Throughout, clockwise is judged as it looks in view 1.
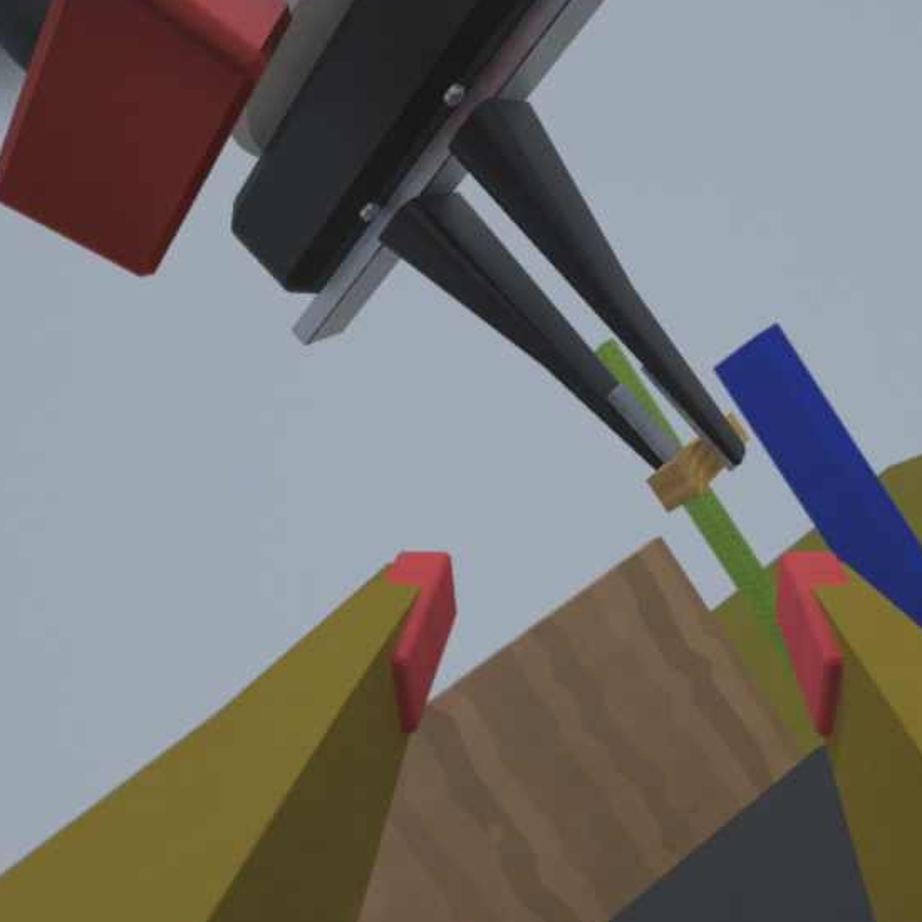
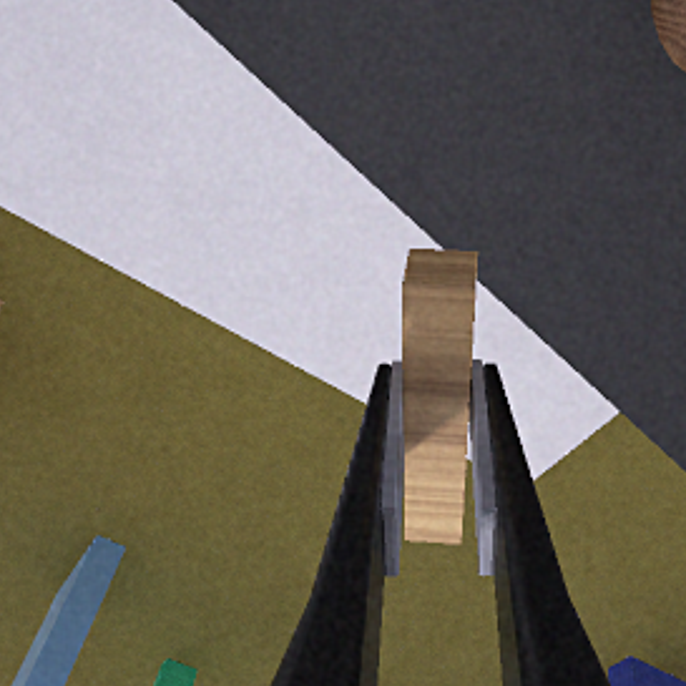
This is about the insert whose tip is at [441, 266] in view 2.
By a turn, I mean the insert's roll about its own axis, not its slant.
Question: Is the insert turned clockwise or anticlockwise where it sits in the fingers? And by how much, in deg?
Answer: 5° clockwise
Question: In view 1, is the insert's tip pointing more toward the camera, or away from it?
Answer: Toward
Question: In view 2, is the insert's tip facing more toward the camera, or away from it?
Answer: Toward
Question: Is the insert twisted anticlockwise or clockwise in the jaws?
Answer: Clockwise
